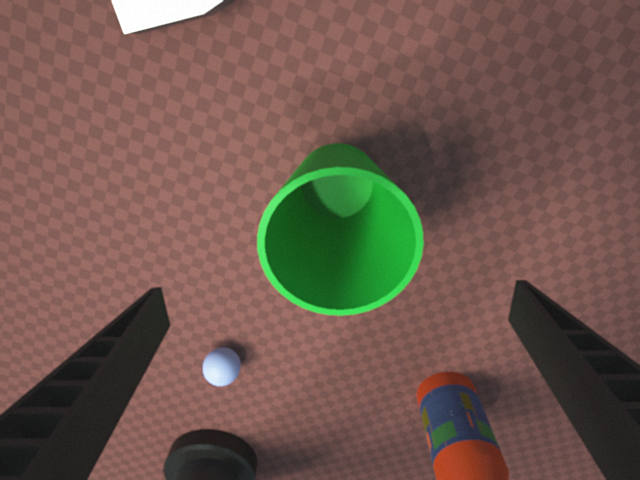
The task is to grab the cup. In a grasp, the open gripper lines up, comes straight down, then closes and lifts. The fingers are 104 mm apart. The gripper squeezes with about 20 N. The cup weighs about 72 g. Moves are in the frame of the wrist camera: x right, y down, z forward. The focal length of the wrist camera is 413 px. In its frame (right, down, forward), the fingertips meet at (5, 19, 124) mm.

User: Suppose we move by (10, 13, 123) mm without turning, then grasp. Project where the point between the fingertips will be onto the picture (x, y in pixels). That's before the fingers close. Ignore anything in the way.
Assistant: (344, 294)

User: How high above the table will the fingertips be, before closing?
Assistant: 68 mm

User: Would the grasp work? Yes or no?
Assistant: No

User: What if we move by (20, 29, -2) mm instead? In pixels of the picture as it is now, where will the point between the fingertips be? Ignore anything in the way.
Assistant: (402, 404)

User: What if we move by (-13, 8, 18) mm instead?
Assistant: (296, 319)

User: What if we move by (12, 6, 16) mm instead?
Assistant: (370, 314)

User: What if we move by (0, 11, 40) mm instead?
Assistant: (332, 314)

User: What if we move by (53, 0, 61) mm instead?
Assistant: (449, 282)

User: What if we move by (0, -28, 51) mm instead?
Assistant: (331, 218)

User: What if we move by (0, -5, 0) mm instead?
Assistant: (337, 287)

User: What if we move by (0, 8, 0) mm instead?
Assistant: (336, 329)
